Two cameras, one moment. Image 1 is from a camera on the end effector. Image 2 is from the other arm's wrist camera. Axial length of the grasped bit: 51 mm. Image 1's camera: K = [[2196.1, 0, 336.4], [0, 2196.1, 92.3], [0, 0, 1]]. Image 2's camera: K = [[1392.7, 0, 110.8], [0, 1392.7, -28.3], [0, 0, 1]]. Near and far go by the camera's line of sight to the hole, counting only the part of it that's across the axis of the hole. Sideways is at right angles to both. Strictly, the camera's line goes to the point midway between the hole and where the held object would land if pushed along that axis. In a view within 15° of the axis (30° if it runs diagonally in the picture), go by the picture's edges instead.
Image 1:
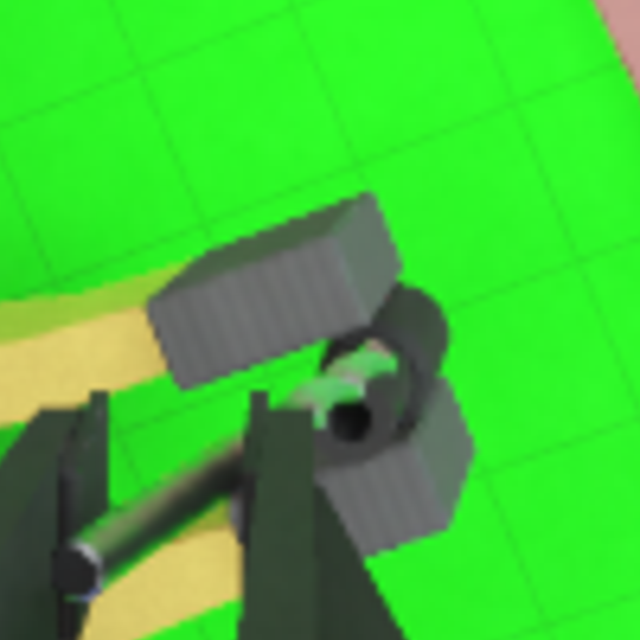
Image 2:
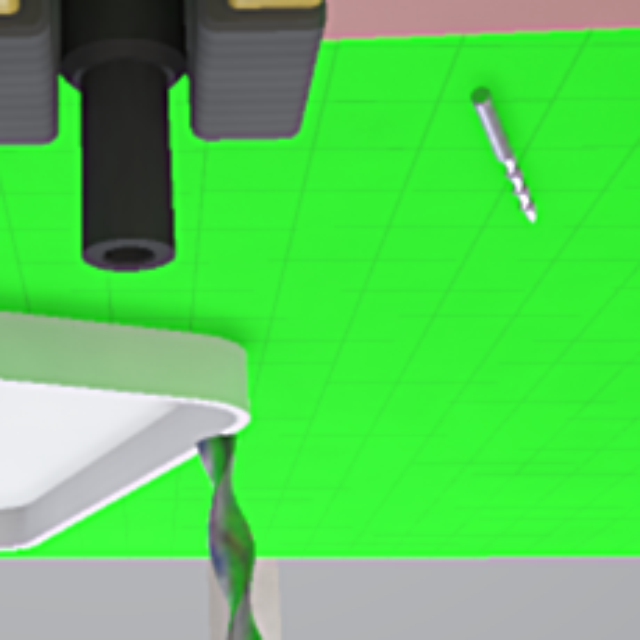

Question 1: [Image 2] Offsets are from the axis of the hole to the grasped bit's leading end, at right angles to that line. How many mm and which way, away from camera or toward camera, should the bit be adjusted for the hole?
6.7 mm toward the camera.

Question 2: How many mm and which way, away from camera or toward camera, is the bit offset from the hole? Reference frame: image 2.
6.7 mm away from the camera.

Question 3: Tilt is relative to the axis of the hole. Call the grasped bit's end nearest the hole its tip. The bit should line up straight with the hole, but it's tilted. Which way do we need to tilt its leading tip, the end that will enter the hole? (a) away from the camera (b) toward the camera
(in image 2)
b

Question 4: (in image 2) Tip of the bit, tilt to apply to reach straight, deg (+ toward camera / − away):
9°

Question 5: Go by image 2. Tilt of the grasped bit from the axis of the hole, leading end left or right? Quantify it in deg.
Left, 4°

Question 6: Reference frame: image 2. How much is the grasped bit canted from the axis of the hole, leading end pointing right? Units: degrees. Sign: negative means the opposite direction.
-4
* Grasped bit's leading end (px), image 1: (382, 356)
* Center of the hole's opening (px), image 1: (350, 421)
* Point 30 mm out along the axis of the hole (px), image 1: (284, 542)
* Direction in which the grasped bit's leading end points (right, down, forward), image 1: [0.32, -0.10, 0.94]
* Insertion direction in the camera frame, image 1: [0.14, -0.11, 0.98]
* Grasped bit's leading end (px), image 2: (216, 439)
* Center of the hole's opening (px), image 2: (128, 256)
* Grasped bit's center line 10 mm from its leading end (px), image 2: (237, 589)
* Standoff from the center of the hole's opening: 11.0 mm
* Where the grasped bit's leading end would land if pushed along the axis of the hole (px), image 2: (207, 285)
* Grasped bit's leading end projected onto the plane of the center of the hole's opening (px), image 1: (400, 324)
